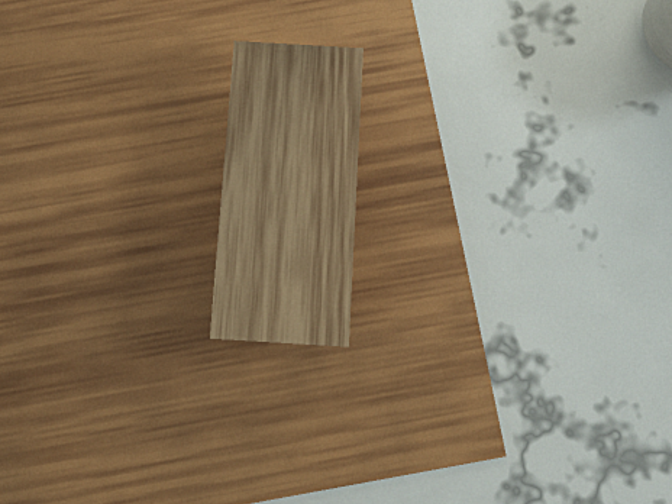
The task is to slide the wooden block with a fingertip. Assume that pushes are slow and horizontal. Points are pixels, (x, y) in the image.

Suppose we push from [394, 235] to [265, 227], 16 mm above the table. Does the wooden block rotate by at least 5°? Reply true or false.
true
